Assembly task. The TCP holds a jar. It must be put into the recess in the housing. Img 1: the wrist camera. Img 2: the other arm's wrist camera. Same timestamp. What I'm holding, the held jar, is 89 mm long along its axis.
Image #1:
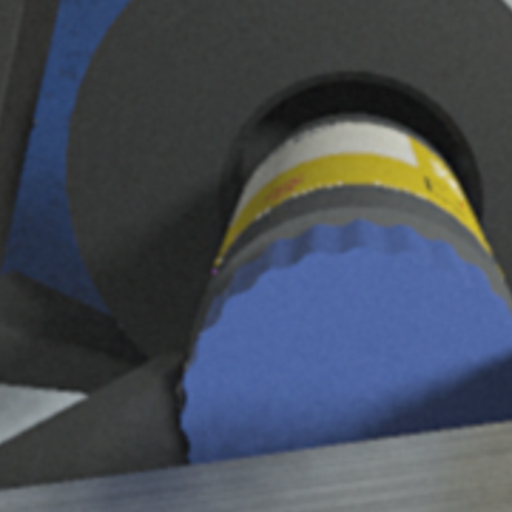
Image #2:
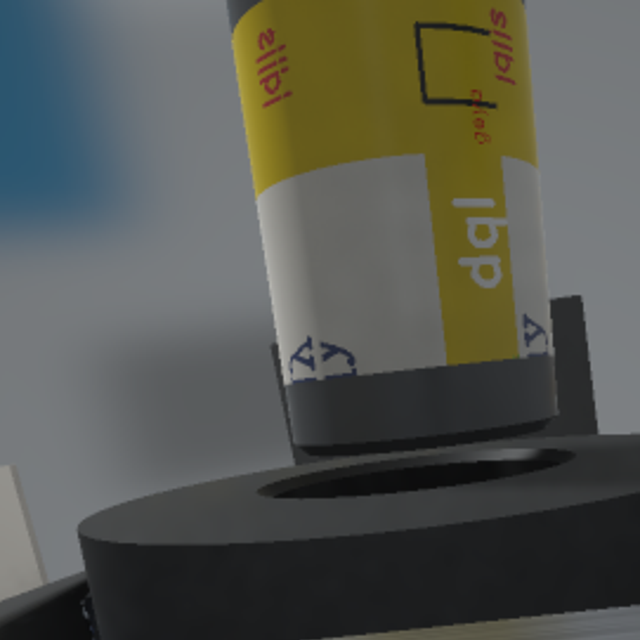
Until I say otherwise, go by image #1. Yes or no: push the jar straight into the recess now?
No. Shift the jar 0.003 m up in the image. Then guide it straight in.
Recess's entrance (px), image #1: (351, 209)
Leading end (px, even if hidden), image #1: (352, 228)
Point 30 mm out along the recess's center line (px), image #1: (354, 250)
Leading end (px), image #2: (427, 439)
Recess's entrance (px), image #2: (417, 470)
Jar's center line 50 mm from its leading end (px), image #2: (390, 119)
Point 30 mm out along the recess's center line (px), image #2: (395, 286)
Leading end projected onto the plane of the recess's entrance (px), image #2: (431, 468)
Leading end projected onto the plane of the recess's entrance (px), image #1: (352, 221)
